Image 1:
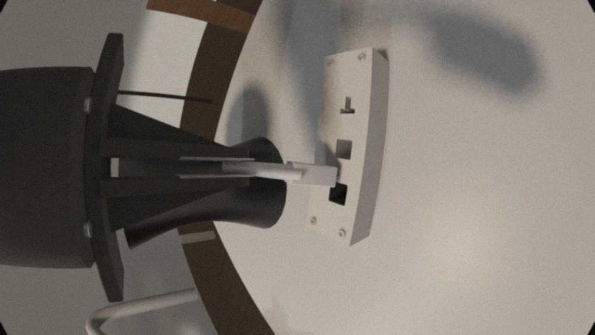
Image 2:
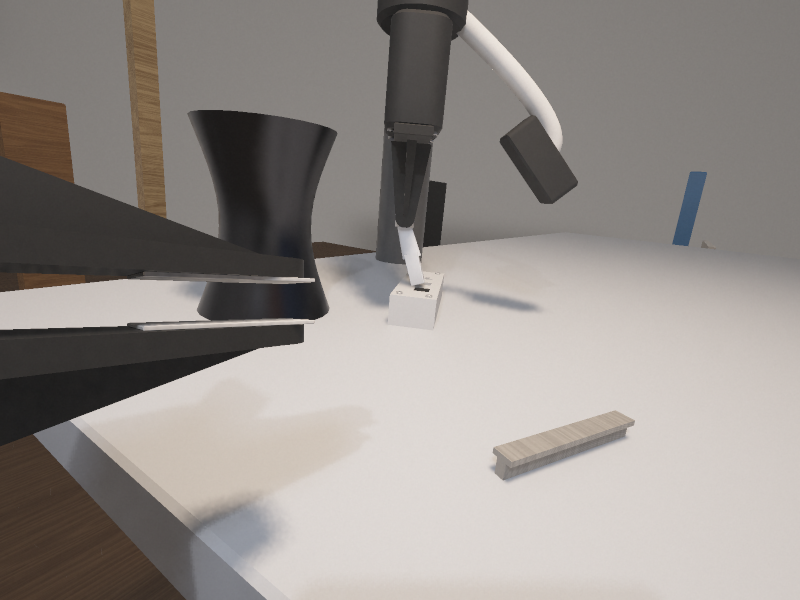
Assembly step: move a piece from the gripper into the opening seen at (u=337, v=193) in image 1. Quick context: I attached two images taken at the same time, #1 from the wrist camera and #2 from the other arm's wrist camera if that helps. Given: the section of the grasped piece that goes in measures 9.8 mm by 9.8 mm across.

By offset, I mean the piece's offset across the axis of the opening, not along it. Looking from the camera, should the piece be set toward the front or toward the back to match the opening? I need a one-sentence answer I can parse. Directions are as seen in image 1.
It should be set toward the front.

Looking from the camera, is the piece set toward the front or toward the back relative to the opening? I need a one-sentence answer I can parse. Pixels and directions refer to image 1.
It is set toward the back.

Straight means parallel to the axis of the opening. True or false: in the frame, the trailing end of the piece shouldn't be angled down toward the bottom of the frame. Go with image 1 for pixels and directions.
False

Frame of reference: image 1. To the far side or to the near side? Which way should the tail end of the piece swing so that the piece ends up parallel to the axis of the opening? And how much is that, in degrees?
17.9° to the near side

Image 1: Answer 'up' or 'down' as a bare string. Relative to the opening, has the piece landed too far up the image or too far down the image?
up

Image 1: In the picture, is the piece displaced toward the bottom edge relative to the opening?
No

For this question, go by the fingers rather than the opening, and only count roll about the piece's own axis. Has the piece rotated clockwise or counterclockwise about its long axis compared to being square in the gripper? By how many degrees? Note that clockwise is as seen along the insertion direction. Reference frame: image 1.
5.8° clockwise

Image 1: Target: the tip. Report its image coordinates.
(331, 176)

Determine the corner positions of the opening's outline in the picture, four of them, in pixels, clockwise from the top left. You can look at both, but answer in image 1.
(331, 181), (347, 185), (344, 205), (328, 200)

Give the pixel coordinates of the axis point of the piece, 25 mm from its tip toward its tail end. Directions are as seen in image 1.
(284, 171)

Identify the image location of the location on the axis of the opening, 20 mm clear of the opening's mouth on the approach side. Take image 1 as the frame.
(310, 197)

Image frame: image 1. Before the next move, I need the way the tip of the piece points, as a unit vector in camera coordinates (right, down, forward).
[0.91, 0.10, 0.40]

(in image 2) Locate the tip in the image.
(418, 283)

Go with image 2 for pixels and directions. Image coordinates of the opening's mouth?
(421, 289)

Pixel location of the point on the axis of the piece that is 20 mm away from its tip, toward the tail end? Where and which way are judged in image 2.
(411, 257)

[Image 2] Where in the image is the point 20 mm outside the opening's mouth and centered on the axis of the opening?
(424, 262)

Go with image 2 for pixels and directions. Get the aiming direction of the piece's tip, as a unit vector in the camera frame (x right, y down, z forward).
[0.24, 0.96, 0.15]

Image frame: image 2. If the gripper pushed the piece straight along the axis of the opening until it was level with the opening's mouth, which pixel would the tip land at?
(417, 286)

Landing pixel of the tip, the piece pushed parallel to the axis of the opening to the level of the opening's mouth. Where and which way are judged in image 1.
(334, 175)

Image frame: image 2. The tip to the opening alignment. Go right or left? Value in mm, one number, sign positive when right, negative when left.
3

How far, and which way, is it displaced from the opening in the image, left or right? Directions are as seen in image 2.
3 mm left
